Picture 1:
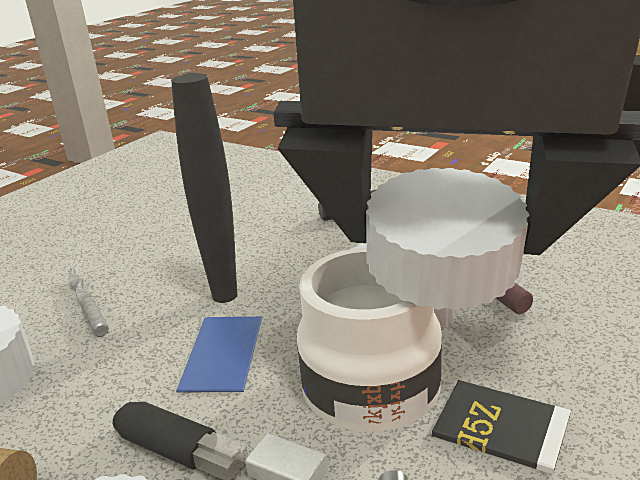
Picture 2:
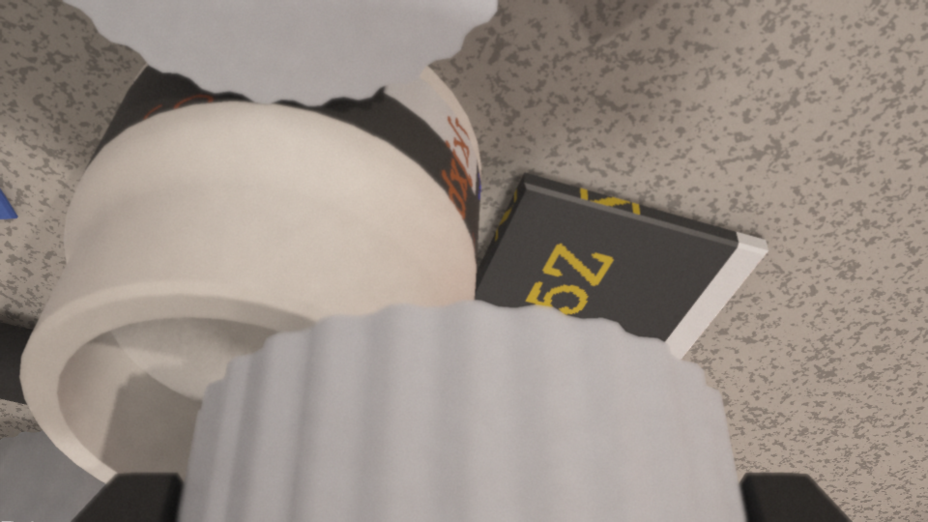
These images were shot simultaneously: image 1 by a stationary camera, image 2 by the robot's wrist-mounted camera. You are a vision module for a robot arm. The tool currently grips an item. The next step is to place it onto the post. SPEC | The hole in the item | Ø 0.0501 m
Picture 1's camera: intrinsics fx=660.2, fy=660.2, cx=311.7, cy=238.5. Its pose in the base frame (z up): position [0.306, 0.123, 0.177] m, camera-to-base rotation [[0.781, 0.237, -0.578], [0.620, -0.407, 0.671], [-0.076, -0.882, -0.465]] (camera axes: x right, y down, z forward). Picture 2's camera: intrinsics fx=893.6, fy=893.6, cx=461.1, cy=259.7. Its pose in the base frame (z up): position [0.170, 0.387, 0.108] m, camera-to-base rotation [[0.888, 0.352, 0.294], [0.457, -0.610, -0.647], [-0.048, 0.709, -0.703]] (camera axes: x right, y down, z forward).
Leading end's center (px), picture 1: [442, 258]
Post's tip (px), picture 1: [366, 278]
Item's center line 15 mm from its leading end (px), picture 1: [444, 225]
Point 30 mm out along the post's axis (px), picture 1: [362, 205]
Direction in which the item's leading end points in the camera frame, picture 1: [0.06, 0.80, 0.59]
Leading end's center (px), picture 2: [461, 443]
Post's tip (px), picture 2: [234, 429]
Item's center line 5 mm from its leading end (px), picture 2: [461, 487]
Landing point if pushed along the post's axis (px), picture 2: [464, 402]
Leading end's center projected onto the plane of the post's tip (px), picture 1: [441, 271]
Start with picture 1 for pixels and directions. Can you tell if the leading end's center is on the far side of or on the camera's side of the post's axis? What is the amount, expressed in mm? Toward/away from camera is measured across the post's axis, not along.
5.0 mm to the far side
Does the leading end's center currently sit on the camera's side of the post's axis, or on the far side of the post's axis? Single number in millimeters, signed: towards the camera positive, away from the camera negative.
-5.0
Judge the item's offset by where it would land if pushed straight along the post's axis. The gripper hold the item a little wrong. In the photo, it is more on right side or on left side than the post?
Right side
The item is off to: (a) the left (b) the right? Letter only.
b
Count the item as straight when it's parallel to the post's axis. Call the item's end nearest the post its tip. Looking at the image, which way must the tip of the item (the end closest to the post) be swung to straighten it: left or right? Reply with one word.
right
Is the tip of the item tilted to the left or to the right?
The tip is tilted to the left.
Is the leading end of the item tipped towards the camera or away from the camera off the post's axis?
Away
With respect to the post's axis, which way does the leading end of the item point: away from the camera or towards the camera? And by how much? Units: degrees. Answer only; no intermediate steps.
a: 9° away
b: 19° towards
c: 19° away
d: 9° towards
a
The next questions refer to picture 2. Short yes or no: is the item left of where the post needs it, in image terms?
No
